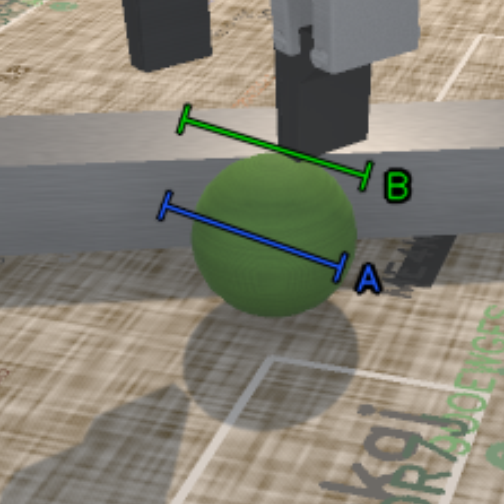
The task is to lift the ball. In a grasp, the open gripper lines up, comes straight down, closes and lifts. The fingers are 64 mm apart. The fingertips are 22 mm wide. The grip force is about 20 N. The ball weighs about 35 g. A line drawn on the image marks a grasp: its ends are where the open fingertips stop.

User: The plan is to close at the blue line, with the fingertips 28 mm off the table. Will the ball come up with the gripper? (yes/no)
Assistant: yes
